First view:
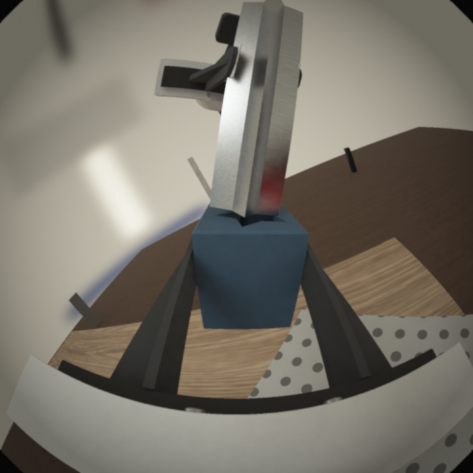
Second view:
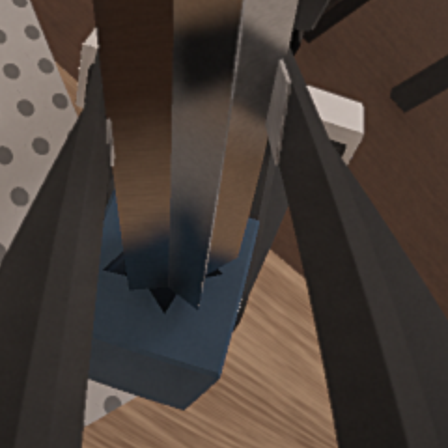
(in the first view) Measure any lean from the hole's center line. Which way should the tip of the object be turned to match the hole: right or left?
Right
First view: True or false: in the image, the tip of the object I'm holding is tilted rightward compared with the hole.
False
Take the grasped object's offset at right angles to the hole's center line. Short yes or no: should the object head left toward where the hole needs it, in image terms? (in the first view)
No
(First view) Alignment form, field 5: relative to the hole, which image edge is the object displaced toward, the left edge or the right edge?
Left edge
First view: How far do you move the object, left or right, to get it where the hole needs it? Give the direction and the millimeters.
5.4 mm right
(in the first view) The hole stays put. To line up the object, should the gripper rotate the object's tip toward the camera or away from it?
Rotate the tip 3° away from the camera.
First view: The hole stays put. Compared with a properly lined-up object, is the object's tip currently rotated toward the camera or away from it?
The tip is rotated 3° toward the camera.
